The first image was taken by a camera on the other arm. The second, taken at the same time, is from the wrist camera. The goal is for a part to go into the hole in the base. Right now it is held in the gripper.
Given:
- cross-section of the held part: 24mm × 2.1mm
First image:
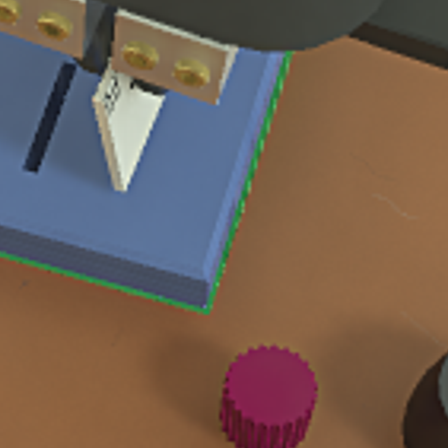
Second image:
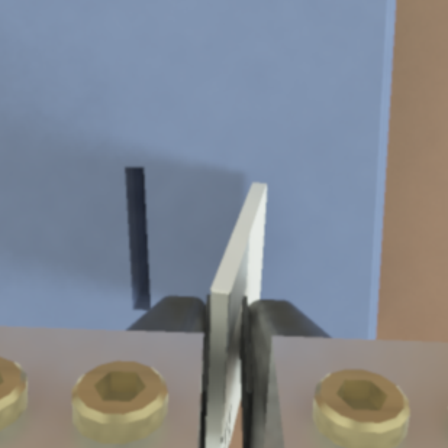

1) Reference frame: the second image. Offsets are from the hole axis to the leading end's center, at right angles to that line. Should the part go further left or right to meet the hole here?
left

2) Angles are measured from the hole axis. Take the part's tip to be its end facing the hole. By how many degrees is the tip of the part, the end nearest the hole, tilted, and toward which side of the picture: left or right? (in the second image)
5.5° to the right

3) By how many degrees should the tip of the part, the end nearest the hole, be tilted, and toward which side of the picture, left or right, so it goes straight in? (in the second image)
5.5° to the left

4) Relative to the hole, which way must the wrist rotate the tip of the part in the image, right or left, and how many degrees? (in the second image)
Left, 5.5 degrees

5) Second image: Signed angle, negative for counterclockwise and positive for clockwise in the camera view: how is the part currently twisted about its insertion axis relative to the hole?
3.1°

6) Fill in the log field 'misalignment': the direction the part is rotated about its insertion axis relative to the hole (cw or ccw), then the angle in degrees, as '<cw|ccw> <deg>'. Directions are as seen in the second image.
cw 3.1

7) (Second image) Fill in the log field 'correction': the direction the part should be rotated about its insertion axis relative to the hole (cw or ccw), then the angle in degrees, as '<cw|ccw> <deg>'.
ccw 3.1
